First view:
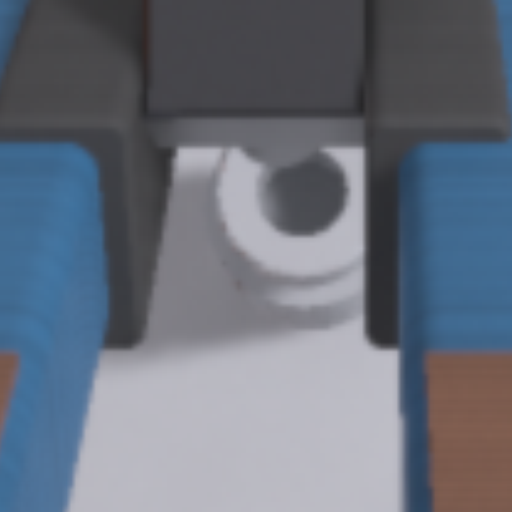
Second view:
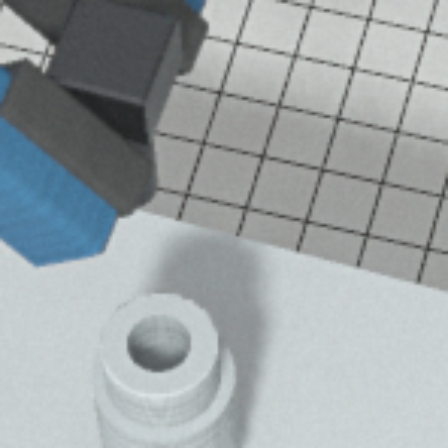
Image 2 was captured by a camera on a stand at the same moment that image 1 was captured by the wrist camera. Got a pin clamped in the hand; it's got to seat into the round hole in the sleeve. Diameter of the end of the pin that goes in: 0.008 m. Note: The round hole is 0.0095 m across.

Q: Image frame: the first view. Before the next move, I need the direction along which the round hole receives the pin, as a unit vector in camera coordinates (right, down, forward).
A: [0.00, 0.22, 0.97]

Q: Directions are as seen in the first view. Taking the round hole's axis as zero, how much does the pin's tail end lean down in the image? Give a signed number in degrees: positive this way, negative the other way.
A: 0

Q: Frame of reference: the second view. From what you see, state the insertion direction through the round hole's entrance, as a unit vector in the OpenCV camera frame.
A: [0.00, 0.47, 0.88]

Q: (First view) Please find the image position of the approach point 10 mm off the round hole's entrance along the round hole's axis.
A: [298, 174]

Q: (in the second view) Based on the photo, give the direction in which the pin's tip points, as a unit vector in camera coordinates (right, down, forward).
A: [0.00, 0.47, 0.88]

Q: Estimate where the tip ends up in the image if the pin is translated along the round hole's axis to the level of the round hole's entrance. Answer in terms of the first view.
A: [299, 204]

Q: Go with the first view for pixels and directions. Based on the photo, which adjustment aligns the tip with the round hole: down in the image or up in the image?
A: Up

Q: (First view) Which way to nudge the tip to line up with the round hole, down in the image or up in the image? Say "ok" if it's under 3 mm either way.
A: ok

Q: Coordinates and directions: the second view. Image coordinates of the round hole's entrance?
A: [158, 343]

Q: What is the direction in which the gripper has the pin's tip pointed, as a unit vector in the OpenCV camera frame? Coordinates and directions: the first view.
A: [0.00, 0.22, 0.97]

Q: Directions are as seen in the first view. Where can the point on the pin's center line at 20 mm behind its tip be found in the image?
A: [265, 62]

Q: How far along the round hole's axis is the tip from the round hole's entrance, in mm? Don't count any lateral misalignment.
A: 44.1 mm

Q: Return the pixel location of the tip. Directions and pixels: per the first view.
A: [279, 119]

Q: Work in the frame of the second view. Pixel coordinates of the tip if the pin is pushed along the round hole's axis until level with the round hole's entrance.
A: [150, 339]

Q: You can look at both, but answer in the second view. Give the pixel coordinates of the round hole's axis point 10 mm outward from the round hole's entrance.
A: [154, 311]

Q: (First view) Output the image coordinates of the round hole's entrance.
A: [301, 190]

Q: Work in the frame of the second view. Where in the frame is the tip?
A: [129, 187]
